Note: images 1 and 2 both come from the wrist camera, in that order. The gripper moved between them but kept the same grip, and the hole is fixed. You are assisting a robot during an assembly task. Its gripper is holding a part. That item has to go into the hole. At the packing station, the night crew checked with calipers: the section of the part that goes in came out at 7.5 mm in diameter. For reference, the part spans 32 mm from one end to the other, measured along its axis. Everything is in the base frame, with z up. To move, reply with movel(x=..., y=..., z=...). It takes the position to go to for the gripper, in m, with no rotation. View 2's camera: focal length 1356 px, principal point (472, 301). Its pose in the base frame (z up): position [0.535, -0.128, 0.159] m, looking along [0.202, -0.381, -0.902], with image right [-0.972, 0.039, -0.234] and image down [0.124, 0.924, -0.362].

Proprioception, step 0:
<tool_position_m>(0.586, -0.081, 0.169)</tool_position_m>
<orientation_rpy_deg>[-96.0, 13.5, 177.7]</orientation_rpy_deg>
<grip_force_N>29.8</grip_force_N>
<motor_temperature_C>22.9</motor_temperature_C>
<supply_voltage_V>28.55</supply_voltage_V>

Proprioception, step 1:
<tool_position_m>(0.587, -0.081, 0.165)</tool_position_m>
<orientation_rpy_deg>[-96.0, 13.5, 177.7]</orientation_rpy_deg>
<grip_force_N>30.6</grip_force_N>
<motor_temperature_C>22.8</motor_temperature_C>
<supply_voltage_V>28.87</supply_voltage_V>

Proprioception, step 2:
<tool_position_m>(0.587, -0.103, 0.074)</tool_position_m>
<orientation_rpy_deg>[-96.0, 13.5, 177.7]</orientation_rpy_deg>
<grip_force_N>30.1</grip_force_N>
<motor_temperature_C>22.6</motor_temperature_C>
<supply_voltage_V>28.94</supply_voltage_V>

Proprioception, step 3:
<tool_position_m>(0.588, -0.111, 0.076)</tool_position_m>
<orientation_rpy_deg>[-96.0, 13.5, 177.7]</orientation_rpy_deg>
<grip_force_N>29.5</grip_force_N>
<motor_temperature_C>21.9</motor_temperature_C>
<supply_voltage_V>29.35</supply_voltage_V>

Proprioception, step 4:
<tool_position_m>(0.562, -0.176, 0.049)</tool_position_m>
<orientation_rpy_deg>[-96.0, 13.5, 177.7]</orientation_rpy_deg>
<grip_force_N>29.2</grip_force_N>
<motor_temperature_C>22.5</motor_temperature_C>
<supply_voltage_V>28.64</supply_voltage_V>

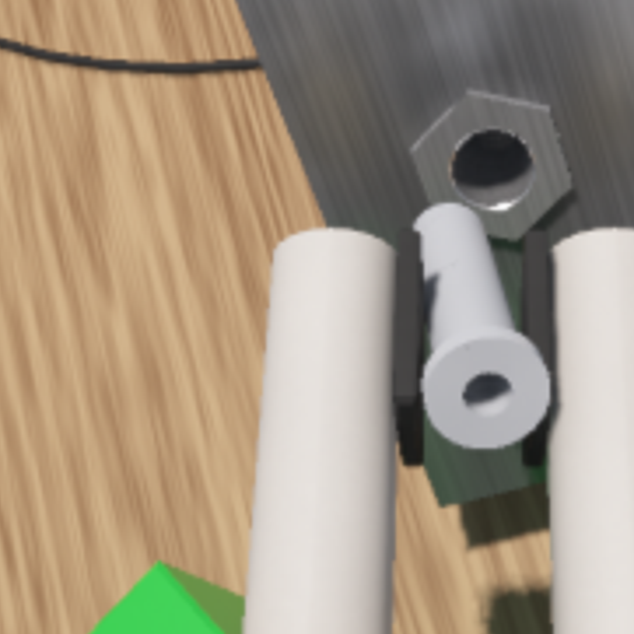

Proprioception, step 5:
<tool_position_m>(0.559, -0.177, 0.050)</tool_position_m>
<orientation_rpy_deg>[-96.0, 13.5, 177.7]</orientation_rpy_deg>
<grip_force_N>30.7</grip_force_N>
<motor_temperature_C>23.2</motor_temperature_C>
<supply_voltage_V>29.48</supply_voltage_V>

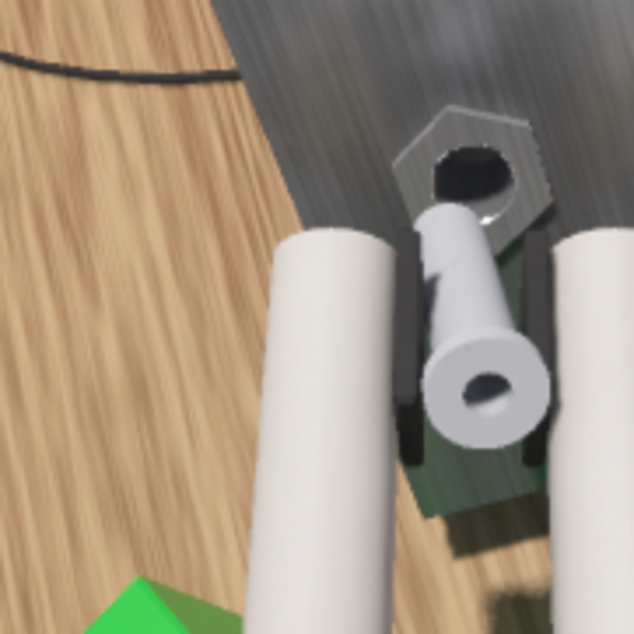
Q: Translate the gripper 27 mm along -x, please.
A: movel(x=0.532, y=-0.177, z=0.050)

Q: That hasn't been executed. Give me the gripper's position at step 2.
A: (0.587, -0.103, 0.074)

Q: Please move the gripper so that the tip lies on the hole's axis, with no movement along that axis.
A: movel(x=0.557, y=-0.174, z=0.047)
